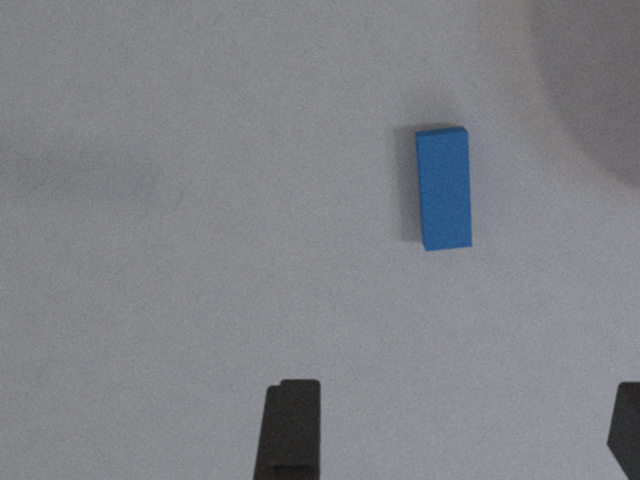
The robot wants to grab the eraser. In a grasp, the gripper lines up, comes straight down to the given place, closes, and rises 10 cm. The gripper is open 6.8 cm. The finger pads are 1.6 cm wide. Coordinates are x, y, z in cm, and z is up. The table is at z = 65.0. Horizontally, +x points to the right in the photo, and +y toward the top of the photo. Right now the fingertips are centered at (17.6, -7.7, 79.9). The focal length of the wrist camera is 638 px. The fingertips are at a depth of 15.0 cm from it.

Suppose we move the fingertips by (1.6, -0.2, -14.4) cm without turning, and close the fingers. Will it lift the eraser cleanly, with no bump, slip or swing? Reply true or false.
true

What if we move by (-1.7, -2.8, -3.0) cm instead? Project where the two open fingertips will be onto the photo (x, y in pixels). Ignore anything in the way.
(263, 431) and (495, 433)
